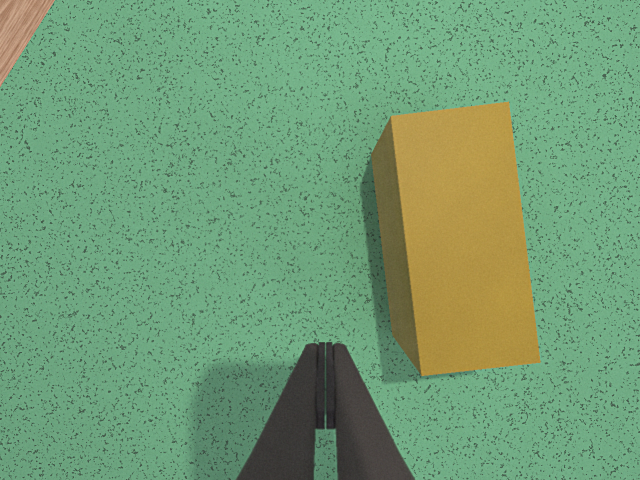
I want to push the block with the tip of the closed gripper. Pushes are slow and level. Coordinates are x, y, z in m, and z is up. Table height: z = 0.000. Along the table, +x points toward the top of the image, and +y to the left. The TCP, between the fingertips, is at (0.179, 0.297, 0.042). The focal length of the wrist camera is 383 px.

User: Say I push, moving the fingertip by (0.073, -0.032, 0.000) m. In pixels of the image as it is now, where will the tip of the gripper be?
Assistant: (418, 140)

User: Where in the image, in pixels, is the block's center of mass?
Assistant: (440, 239)

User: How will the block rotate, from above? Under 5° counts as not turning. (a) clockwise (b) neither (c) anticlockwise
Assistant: a

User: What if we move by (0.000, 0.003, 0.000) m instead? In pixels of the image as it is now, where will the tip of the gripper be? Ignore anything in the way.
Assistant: (316, 349)

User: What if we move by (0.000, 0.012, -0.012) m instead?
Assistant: (293, 339)

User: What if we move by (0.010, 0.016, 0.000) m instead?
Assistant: (281, 319)

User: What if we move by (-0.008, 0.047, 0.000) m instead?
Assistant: (192, 371)

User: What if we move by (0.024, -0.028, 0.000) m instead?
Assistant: (405, 280)

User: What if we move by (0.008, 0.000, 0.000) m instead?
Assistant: (325, 327)

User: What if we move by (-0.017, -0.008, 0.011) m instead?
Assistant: (349, 413)
